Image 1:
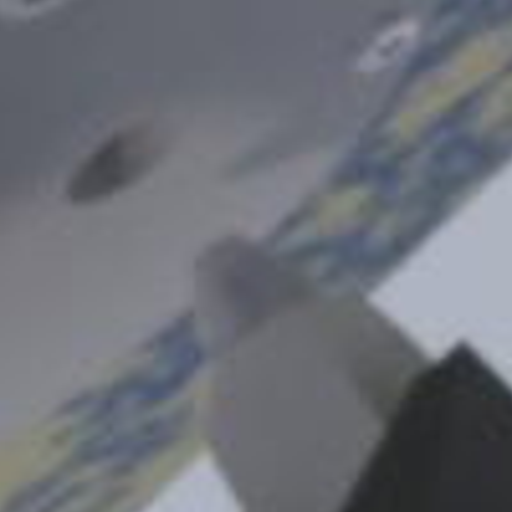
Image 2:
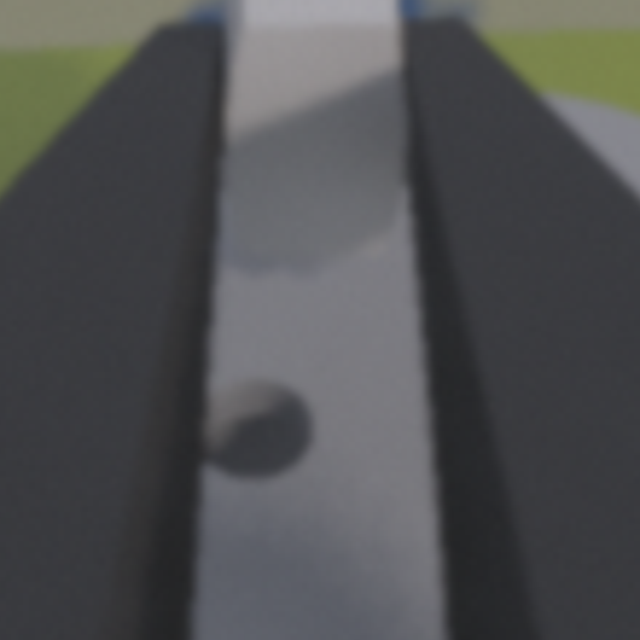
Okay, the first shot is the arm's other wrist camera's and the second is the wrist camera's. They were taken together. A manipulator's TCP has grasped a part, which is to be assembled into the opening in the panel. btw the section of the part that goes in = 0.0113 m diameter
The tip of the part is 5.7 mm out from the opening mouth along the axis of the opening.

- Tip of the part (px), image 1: (214, 249)
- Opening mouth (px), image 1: (127, 158)
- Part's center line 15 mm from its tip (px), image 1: (311, 389)
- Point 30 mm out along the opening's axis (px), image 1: (354, 471)
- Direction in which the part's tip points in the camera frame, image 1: [-0.60, -0.77, 0.20]
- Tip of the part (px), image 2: (308, 262)
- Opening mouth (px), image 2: (253, 429)
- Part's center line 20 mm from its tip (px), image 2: (311, 119)
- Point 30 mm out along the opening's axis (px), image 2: (240, 225)
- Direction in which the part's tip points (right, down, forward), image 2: [0.04, 0.68, 0.73]
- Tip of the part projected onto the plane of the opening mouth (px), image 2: (308, 298)
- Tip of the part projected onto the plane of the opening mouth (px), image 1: (178, 198)
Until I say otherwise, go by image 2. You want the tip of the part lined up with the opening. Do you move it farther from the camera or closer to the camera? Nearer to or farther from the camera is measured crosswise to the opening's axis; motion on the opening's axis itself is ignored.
Closer
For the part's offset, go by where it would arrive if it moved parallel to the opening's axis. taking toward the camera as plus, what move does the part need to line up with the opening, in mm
+15.5 mm
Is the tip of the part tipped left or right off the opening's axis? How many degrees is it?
1.7° left
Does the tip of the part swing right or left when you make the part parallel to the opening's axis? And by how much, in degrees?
1.7° right
